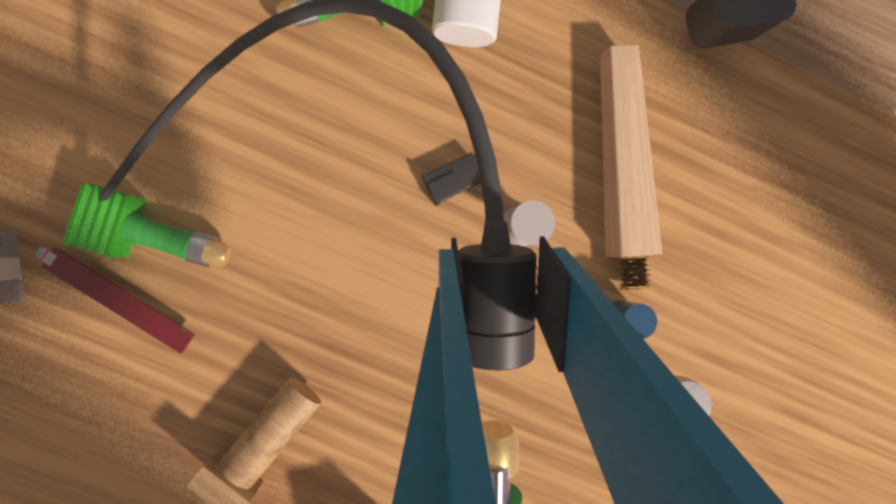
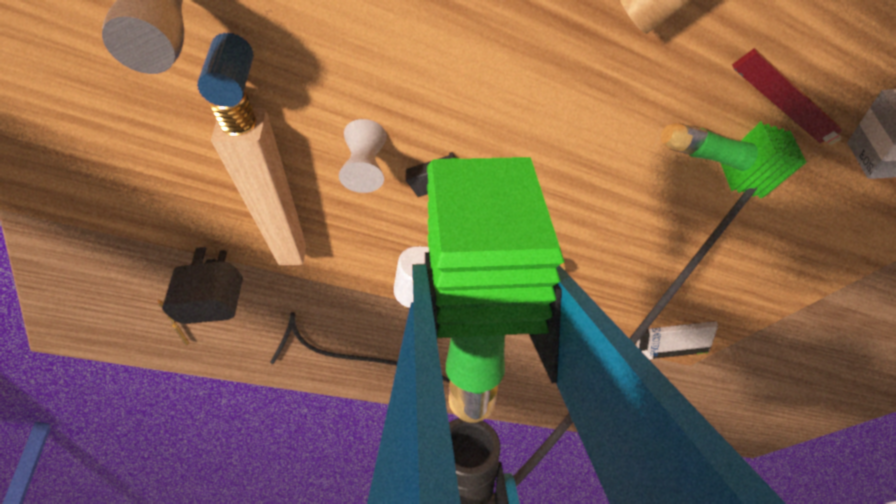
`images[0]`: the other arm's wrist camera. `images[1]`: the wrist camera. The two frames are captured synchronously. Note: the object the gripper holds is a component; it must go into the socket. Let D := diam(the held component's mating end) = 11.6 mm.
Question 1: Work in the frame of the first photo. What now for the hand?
It's lined up and straight, so push it straight in.
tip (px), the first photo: [493, 429]
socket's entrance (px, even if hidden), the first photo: [494, 355]
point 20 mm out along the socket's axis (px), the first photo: [493, 438]
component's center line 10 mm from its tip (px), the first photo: [493, 469]
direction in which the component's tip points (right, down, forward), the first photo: [0.00, -0.98, -0.20]
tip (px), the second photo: [471, 407]
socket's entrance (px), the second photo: [468, 444]
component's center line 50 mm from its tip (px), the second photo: [484, 264]
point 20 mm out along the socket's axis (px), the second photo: [472, 403]
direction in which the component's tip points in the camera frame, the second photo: [-0.02, 0.73, 0.68]
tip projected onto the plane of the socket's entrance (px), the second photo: [468, 443]
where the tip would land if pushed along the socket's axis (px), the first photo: [494, 355]
